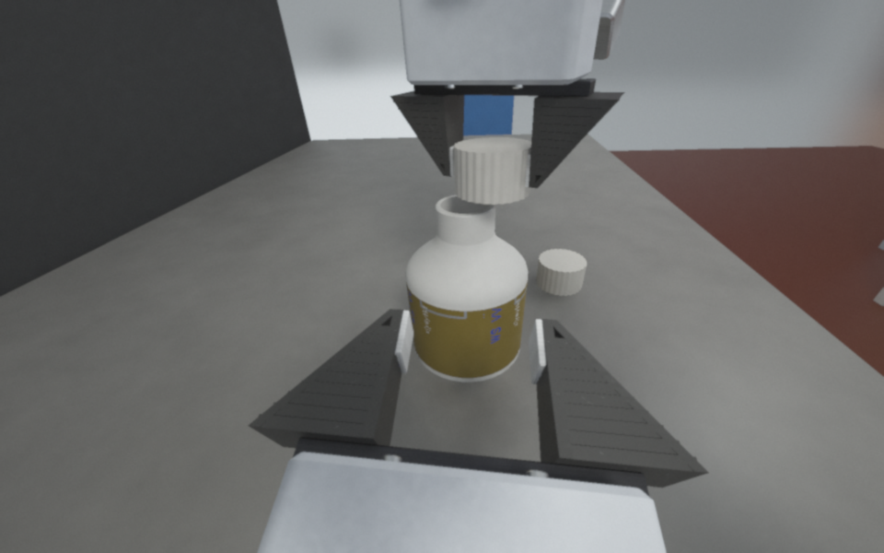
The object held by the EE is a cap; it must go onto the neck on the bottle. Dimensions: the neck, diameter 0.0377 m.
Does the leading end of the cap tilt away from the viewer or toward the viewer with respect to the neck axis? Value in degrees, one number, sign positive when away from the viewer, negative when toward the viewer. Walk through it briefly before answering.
If it were straight, the cap would be seen about 71° from end-on
It's seen about 72° from end-on
Its top leans 72 - 71 = 1° away from the viewer, so its leading end points toward the viewer
Answer: -1
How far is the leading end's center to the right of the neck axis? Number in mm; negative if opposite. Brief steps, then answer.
Leading end at (491, 191), neck at (465, 204)
Gap along the axis ≈ 10.6 mm
Pushed straight on, it lands at (491, 208)
Its miss has a component of 26.0 px to the right
Scale that way ≈ 1.64 px/mm
Offset = 26.0 / 1.64 = 15.9 mm
Answer: 15.9
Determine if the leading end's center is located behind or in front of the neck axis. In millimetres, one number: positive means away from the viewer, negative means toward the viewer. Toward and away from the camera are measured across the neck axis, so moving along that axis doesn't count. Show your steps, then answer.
Leading end at (491, 191), neck at (465, 204)
Gap along the axis ≈ 10.6 mm
Pushed straight on, it lands at (491, 208)
Its miss has a component of 4.9 px toward the viewer
Scale that way ≈ 0.62 px/mm
Offset = 4.9 / 0.62 = 7.9 mm
Answer: -7.9
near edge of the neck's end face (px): (464, 215)
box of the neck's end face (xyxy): [436, 194, 494, 215]
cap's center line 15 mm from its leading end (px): (492, 165)
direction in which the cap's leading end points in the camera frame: [0.04, 0.85, 0.52]
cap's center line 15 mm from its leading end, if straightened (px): (492, 165)
